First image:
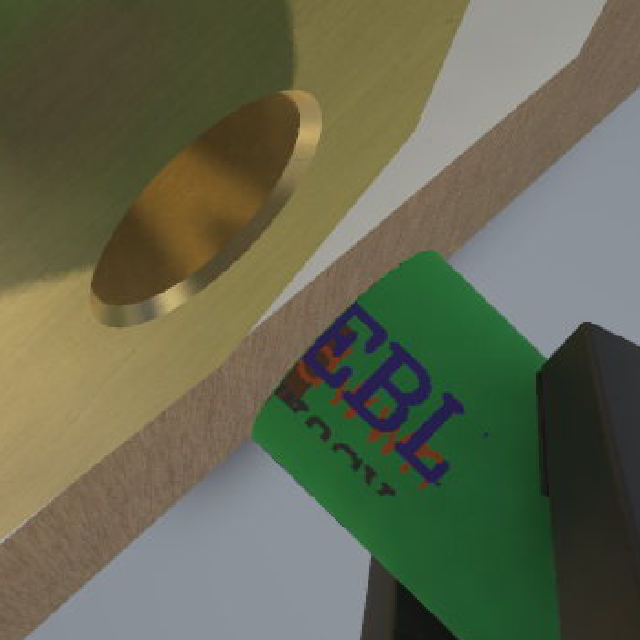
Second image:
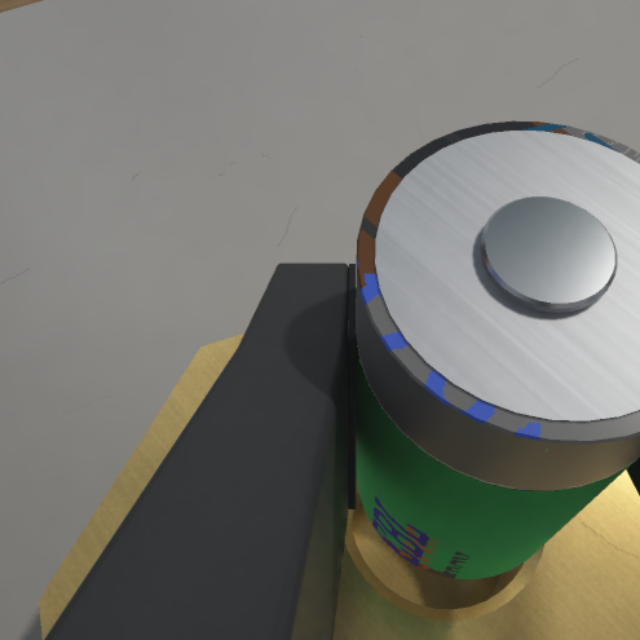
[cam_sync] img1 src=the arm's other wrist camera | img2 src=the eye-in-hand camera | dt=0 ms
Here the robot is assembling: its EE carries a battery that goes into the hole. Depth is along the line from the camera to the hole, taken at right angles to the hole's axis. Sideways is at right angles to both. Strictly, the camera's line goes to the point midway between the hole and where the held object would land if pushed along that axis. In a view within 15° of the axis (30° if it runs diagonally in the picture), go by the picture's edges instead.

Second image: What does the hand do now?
It's lined up and straight, so push it straight in.
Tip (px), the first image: [344, 345]
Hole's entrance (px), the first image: [212, 215]
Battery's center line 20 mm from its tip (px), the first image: [457, 455]
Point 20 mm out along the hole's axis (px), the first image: [325, 326]
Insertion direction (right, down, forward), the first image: [-0.72, -0.70, 0.00]
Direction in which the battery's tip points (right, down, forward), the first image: [-0.72, -0.70, -0.01]
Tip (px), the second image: [458, 466]
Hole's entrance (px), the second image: [442, 504]
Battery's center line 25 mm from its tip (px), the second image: [482, 409]
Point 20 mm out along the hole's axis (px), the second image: [455, 473]
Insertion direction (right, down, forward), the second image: [0.00, 0.55, 0.83]
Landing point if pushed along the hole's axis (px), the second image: [442, 504]
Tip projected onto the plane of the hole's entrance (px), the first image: [211, 216]
